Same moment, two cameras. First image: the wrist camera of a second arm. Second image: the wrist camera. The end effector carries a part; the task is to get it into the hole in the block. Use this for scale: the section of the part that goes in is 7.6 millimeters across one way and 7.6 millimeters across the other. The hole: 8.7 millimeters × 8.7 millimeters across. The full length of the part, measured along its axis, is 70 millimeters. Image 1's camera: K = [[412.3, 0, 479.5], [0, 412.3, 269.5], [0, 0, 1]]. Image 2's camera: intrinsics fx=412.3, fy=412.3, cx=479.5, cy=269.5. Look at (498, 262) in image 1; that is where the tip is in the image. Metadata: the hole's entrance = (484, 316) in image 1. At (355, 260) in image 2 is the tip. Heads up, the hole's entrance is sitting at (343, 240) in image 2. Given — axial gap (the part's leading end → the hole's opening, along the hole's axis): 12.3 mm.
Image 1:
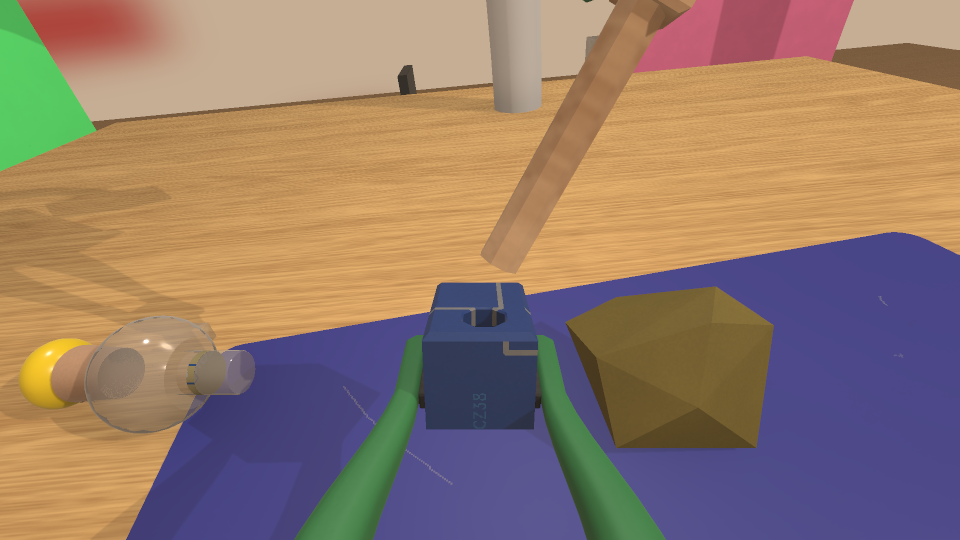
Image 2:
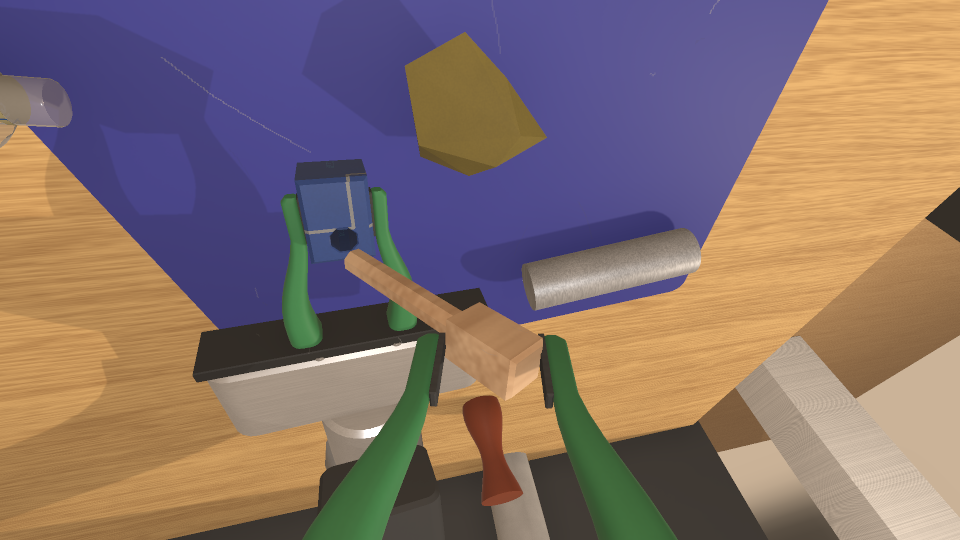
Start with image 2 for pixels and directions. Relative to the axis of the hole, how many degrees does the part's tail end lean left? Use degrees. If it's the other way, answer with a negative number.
-28

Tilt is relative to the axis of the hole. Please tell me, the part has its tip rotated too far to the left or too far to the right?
Too far to the left.

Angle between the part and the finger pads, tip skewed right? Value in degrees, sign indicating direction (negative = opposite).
-48

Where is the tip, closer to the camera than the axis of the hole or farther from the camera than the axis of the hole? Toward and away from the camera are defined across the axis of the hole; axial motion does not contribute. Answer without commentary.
farther

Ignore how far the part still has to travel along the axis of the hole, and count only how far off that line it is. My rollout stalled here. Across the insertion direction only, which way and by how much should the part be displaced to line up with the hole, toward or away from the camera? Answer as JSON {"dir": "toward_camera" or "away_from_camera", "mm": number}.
{"dir": "toward_camera", "mm": 1.9}
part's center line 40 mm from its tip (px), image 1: (612, 58)
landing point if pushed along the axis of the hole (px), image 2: (352, 244)
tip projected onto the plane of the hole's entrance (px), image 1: (497, 320)
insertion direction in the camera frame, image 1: [0.00, 0.95, 0.32]
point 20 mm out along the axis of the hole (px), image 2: (347, 268)

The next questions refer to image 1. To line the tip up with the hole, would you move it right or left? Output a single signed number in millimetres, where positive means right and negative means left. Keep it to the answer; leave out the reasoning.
-2.7

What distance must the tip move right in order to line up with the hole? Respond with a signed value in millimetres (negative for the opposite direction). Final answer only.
-2.7
